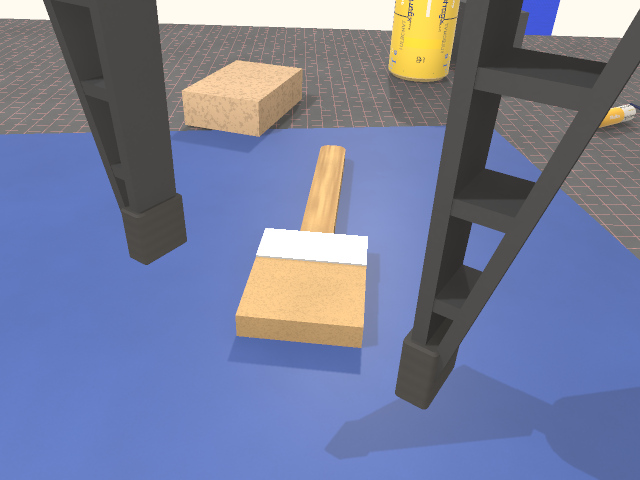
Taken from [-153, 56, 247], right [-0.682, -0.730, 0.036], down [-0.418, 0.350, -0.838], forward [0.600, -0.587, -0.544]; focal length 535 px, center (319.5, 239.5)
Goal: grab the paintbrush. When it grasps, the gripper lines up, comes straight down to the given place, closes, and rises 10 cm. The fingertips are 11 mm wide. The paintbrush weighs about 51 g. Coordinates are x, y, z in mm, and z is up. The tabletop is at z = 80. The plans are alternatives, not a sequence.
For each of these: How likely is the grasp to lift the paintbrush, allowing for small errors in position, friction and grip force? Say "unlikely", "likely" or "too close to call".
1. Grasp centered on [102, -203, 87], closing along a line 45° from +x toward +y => likely
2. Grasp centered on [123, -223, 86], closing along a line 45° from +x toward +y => unlikely
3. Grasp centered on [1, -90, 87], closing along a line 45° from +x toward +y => likely
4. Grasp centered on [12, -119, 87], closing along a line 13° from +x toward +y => likely
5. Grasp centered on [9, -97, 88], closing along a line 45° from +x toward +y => likely
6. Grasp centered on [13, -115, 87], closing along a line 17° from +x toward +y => likely
